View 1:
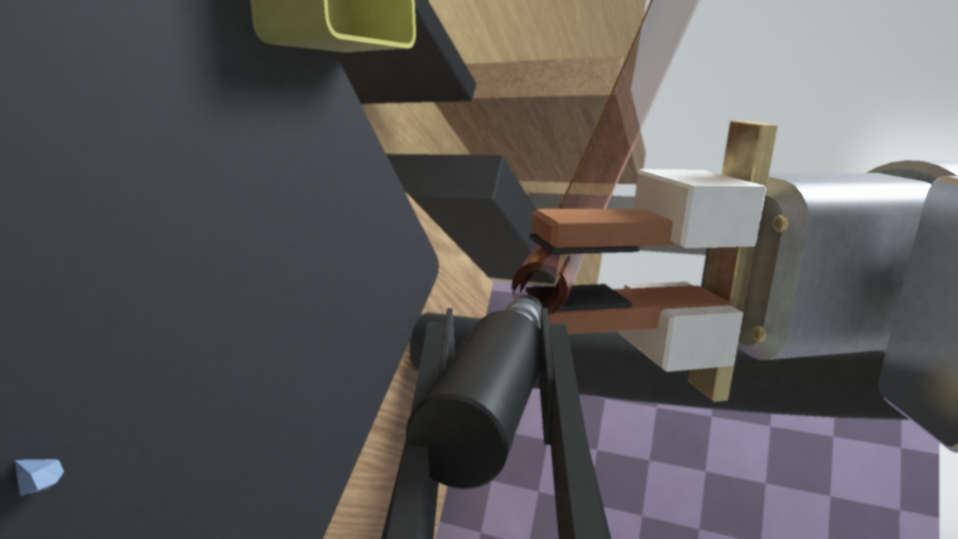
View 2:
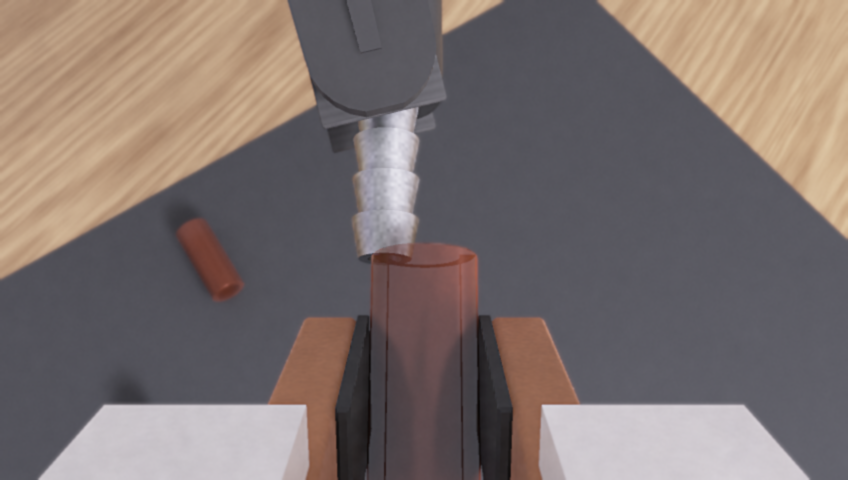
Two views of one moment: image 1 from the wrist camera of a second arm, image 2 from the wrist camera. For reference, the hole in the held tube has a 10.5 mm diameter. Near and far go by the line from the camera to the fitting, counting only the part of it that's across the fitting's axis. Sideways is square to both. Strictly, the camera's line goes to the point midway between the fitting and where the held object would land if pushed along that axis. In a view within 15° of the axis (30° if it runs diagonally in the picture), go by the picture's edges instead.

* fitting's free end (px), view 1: (527,309)
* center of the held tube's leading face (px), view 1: (539,289)
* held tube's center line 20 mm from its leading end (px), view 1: (550,269)
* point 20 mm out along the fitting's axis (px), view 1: (539,287)
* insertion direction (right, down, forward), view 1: [-0.25, 0.27, -0.93]
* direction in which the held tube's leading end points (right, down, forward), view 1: [-0.25, 0.27, -0.93]
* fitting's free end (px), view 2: (384,259)
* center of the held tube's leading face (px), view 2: (424,256)
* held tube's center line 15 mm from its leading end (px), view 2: (424,361)
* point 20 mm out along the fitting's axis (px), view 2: (382,398)
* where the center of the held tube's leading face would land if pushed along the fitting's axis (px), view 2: (424,254)
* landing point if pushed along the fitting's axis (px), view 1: (539,289)

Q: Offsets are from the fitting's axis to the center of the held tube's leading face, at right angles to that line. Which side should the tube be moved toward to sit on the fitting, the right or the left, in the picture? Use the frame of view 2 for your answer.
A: left

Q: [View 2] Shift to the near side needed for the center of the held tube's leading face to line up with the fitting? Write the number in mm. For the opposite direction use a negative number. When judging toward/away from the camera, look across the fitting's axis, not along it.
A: -3

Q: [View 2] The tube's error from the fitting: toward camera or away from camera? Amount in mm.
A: Toward camera, 3 mm.

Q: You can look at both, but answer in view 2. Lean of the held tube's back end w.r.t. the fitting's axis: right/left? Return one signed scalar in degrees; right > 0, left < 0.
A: 0
